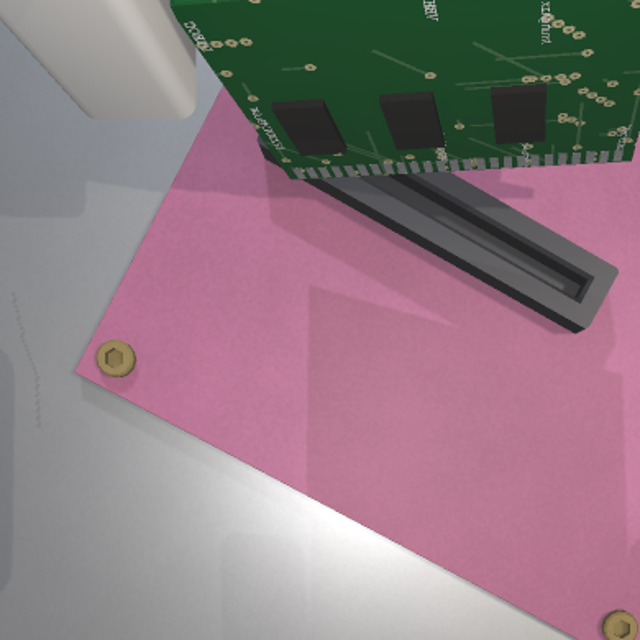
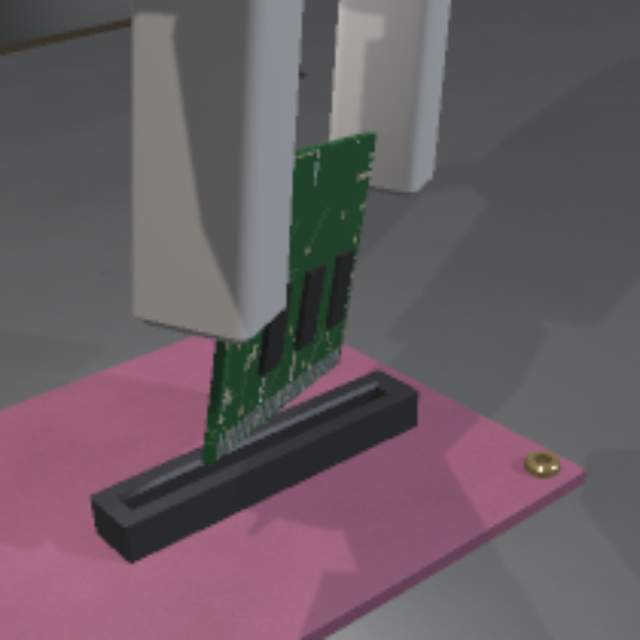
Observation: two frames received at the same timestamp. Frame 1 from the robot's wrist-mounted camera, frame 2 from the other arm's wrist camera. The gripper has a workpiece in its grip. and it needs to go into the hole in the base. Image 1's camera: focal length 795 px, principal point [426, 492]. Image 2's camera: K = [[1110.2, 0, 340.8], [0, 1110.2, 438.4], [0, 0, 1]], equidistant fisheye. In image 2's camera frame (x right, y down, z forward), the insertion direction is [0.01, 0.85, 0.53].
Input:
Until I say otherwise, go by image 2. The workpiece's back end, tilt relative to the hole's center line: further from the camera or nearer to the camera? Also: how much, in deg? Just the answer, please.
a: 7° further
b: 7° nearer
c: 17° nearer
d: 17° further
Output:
a
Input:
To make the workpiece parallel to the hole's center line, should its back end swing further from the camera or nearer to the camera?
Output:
nearer
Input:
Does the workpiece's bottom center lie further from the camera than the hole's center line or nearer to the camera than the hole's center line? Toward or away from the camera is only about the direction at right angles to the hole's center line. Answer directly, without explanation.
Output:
nearer
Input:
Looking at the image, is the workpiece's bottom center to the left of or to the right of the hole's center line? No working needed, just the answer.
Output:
right
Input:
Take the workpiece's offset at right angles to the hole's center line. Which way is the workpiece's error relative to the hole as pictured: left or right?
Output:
Right
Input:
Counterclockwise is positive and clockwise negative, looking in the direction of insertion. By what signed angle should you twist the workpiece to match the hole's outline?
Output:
-28°
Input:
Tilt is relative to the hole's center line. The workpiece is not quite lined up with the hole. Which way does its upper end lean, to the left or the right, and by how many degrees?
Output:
To the right, 10°
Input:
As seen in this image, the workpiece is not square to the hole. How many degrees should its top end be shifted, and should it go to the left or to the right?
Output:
10 degrees, to the left
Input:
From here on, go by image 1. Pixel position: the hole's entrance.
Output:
[440, 206]
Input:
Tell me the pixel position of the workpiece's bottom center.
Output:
[456, 166]
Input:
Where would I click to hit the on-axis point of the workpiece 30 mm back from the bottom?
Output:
[430, 50]
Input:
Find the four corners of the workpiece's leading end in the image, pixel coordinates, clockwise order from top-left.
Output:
[295, 170], [627, 151], [627, 162], [295, 180]
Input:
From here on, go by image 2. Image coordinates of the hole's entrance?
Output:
[264, 440]
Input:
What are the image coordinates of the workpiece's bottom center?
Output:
[278, 407]
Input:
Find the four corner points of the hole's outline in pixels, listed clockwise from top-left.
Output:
[120, 497], [376, 383], [390, 390], [132, 507]
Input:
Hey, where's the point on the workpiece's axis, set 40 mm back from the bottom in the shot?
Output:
[314, 162]
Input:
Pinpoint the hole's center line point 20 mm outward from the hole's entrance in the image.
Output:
[258, 333]
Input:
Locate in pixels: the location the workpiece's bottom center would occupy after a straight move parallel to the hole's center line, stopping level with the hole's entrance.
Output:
[280, 449]
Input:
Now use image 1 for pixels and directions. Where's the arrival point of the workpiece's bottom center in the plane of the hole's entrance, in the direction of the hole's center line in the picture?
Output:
[451, 183]
